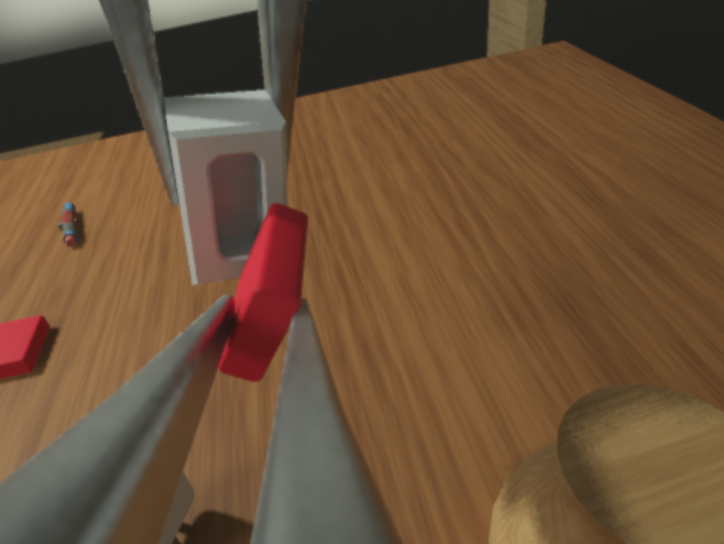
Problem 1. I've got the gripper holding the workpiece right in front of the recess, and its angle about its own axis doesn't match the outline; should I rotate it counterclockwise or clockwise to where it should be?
Rotate it 21.9° counterclockwise.
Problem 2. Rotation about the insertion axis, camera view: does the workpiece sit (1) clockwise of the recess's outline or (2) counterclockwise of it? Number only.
1
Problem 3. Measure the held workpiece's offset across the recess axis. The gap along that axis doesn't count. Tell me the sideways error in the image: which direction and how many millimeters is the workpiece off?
Right, 6.3 mm
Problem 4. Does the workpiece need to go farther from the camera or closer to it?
Closer to the camera, by 14.2 mm.
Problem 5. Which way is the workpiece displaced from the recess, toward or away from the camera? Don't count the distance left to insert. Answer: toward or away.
away
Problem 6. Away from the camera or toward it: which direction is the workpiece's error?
Away from the camera.
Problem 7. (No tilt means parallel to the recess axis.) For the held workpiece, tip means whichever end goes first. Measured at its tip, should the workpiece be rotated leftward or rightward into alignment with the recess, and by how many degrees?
Leftward, 17.5°
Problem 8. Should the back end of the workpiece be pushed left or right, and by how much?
Right, 17.5°
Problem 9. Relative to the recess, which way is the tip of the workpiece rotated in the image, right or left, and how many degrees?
Right, 17.5 degrees
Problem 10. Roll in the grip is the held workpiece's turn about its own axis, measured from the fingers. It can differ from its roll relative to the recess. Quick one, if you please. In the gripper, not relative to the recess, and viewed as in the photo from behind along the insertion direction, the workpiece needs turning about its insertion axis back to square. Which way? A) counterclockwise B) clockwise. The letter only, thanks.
A
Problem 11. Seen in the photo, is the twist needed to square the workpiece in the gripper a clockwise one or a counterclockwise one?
It's a counterclockwise twist.
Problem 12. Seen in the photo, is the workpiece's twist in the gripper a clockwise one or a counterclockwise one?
It's a clockwise twist.
